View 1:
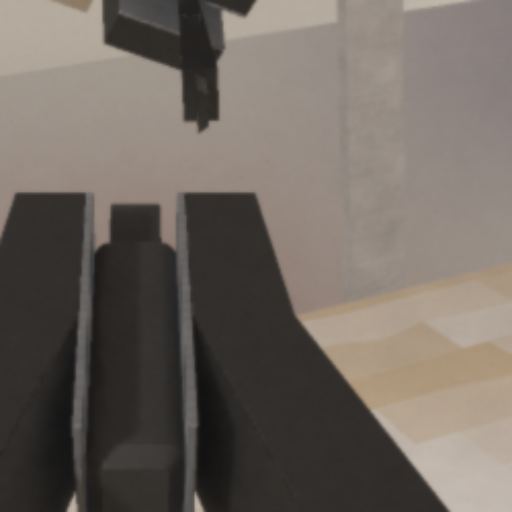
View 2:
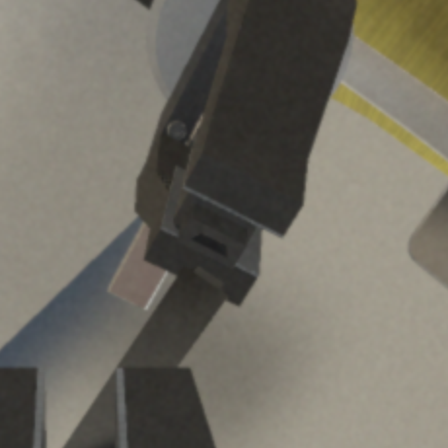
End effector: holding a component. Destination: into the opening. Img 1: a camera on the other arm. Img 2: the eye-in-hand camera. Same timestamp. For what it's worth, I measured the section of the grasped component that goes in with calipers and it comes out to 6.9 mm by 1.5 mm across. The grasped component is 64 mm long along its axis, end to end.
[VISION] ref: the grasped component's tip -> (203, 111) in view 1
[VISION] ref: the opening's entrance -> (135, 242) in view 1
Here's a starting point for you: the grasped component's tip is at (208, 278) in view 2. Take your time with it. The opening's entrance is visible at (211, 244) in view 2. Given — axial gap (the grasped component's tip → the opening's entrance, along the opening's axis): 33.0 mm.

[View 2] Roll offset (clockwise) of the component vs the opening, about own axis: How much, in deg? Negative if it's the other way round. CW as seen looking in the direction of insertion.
3
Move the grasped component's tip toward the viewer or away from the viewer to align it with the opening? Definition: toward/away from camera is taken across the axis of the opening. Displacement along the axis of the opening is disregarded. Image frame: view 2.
Away
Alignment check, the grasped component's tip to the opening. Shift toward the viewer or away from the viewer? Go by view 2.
Away
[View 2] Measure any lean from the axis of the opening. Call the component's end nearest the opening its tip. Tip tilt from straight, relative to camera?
4° away from the camera.
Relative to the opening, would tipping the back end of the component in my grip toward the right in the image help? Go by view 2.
Yes
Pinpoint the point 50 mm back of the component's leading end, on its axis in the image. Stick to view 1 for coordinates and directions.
(188, 13)
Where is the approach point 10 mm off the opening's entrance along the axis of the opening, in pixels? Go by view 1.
(135, 191)
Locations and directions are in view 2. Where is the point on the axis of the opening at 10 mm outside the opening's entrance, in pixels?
(207, 268)
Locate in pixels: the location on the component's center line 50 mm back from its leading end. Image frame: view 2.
(102, 430)
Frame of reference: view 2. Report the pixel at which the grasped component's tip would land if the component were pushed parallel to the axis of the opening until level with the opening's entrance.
(220, 195)
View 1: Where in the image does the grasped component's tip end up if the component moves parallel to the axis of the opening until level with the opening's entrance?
(216, 263)
